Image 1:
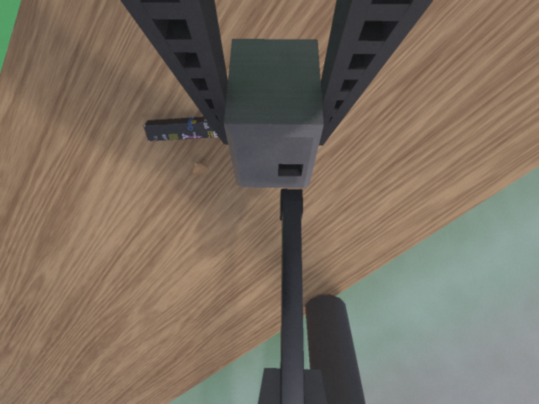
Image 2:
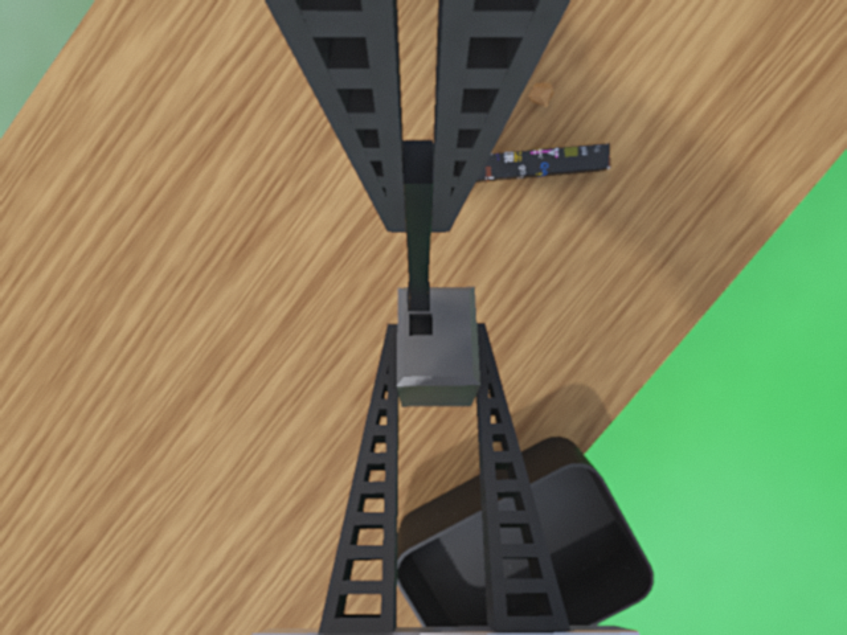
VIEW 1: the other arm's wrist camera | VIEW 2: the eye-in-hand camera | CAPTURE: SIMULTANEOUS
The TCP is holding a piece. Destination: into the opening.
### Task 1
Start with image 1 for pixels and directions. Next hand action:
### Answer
Tilt the piece's rear end 3° away from the camera, pivoting on its tip. Move the piece 5.8 mm toward the camera. Then guide it straight in.
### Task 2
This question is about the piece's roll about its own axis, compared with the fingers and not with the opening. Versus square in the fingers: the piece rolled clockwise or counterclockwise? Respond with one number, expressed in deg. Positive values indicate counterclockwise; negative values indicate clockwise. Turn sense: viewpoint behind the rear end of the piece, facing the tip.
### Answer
0
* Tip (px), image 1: [291, 193]
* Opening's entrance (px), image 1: [290, 170]
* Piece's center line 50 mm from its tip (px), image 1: [291, 364]
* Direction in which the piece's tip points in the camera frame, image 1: [0.03, -0.89, 0.46]
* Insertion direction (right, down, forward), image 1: [0.02, -0.91, 0.42]
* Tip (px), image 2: [418, 301]
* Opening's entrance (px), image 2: [420, 324]
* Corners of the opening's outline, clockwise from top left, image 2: [408, 313], [432, 313], [432, 335], [408, 335]
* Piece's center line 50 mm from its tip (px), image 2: [418, 222]
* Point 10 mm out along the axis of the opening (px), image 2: [420, 312]
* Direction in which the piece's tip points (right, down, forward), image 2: [-0.01, 0.33, 0.94]
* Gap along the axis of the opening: 5.5 mm
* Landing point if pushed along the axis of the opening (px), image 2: [418, 308]
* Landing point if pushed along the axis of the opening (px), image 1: [290, 179]
